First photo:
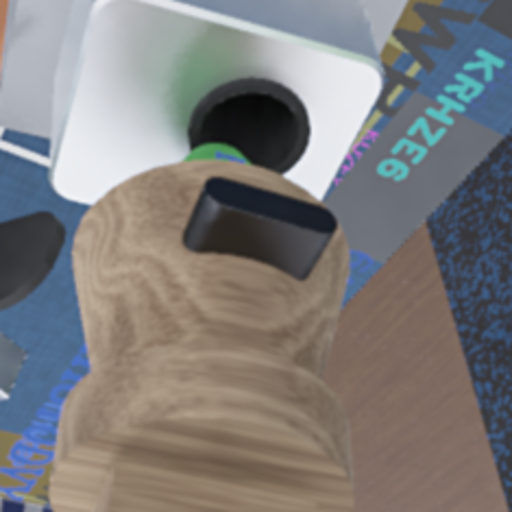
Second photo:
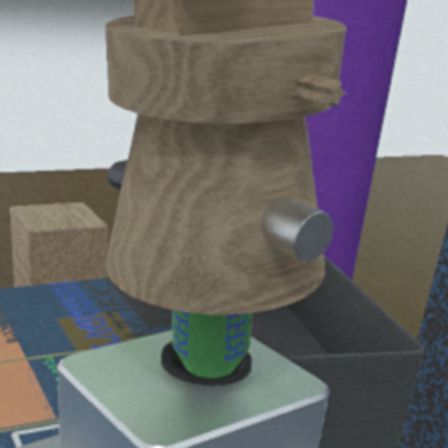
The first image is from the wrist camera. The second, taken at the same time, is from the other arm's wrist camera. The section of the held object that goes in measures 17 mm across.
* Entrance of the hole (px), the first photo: (250, 137)
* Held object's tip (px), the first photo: (215, 170)
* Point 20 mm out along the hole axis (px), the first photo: (260, 216)
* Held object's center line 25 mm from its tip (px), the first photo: (211, 272)
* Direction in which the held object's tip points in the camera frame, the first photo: [0.01, -0.79, 0.61]
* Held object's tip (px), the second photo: (210, 363)
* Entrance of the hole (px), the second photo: (206, 355)
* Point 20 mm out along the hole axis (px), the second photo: (214, 275)
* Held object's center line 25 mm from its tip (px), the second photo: (214, 260)
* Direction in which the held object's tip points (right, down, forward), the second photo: [0.00, 0.84, 0.55]
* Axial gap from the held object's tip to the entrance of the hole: 0.002 m
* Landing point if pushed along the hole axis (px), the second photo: (209, 372)
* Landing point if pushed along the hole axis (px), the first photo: (214, 161)
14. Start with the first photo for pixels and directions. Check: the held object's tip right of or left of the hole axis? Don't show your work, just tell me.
Left
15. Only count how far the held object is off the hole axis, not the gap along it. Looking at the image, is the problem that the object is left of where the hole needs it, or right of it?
It's left of it.
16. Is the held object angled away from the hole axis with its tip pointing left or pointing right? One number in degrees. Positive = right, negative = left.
5
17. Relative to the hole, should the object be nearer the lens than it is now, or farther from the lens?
Nearer
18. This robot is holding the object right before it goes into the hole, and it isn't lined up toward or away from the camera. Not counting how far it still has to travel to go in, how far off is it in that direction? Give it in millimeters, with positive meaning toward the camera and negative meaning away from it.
-4 mm
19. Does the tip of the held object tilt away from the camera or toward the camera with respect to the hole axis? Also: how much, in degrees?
Away, 1 degree
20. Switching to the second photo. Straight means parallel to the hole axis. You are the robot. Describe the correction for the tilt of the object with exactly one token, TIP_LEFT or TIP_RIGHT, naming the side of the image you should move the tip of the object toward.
TIP_LEFT
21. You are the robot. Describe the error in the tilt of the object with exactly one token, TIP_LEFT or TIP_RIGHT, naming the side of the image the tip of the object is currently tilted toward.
TIP_RIGHT
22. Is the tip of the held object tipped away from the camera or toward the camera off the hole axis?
Away
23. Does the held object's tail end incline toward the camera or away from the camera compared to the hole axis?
Toward
